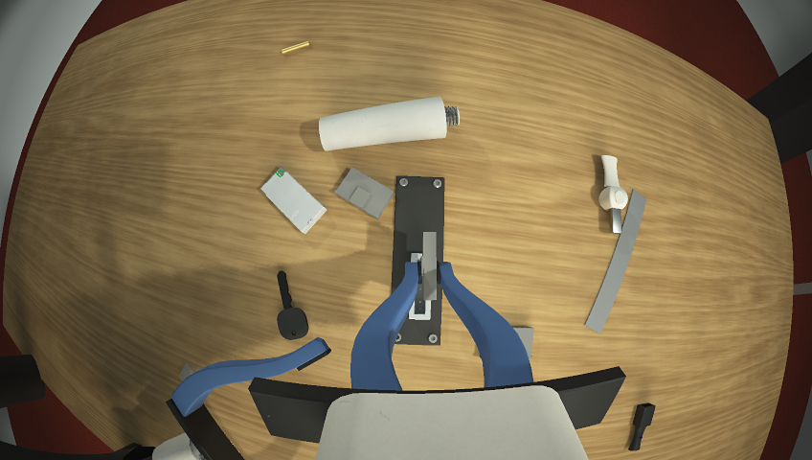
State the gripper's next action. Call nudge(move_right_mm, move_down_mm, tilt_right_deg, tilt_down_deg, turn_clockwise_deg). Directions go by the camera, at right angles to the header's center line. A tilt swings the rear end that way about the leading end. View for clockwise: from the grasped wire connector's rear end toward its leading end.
nudge(-4.1, 11.5, 0, 0, 2)
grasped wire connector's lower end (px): (427, 268)
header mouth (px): (420, 286)
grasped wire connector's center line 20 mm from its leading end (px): (429, 266)
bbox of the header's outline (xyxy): [414, 258, 427, 314]
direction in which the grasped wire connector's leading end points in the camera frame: [0.00, 0.19, 0.98]
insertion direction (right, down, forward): [0.00, 0.19, 0.98]
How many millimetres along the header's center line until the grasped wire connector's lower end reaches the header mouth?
Can't tell exactly when looking along the axis: about 0 to 18 mm. A side view would help.
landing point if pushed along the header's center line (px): (426, 269)
